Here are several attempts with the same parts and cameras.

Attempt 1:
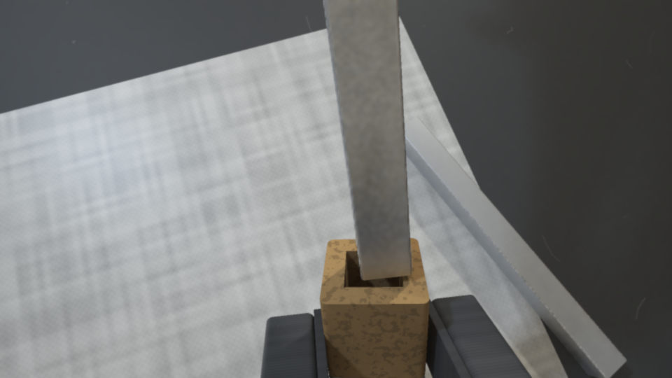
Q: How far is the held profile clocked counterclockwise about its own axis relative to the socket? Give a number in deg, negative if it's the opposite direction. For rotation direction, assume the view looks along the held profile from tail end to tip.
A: 4

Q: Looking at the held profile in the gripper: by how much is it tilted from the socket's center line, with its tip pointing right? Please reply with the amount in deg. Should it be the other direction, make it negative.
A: 3

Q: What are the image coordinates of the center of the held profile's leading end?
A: (383, 260)

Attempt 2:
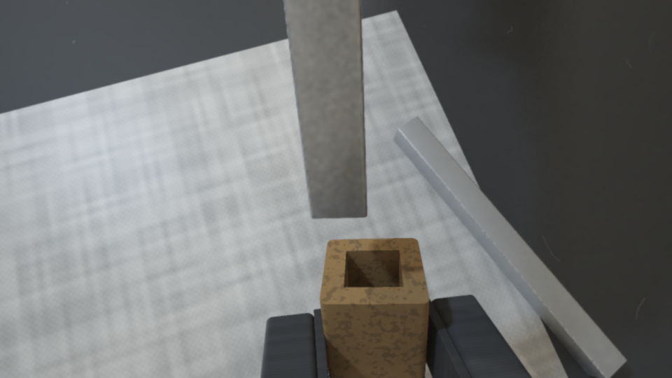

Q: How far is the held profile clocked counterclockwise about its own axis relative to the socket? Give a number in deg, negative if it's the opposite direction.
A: 0

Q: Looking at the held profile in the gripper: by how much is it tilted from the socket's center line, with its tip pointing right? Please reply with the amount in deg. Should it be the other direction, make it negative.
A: 0

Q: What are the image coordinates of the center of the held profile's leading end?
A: (339, 202)

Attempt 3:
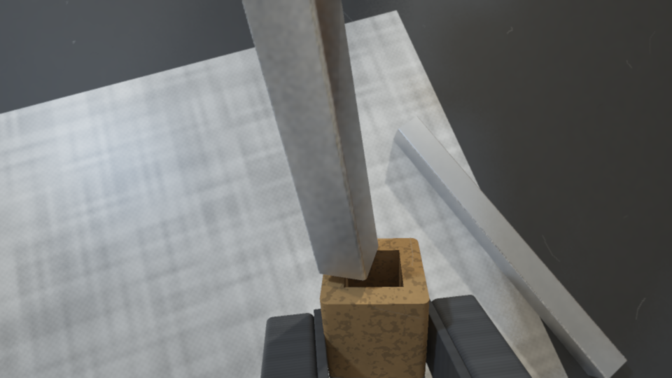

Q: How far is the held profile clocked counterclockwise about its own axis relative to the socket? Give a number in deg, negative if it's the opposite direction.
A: -17

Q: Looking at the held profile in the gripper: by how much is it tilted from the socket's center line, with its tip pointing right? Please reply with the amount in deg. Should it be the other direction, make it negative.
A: 6

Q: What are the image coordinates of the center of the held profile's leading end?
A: (349, 258)

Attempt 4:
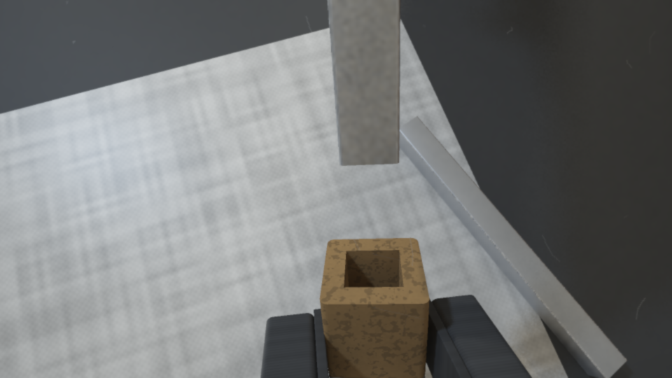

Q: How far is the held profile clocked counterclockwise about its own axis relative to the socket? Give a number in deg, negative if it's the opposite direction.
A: 0

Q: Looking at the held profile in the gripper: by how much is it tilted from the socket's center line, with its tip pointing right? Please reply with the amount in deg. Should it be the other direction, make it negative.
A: 0

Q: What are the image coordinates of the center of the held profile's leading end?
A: (369, 152)

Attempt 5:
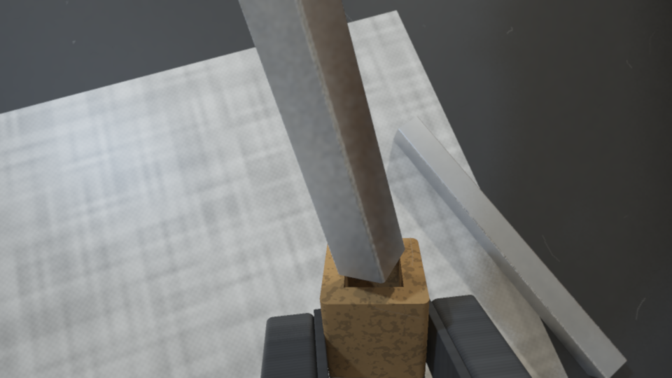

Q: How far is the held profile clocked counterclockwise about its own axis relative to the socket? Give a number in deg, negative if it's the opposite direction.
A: -28

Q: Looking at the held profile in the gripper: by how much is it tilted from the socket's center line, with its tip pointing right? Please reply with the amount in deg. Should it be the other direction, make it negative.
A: 12

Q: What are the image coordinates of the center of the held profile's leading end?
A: (371, 260)

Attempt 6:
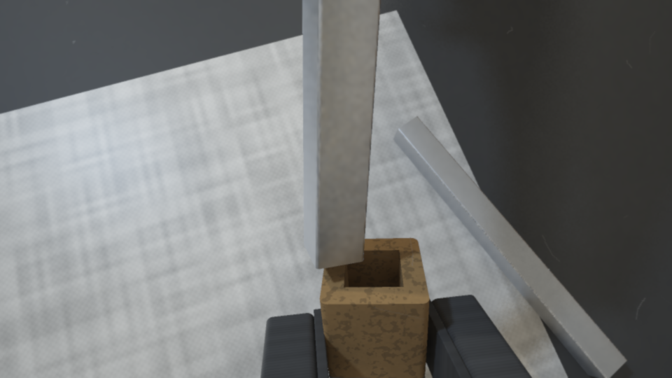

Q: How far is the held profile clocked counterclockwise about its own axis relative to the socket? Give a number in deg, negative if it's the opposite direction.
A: 23

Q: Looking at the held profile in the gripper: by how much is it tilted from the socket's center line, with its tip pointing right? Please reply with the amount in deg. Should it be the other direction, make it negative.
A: -6

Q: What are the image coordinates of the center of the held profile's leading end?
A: (332, 251)
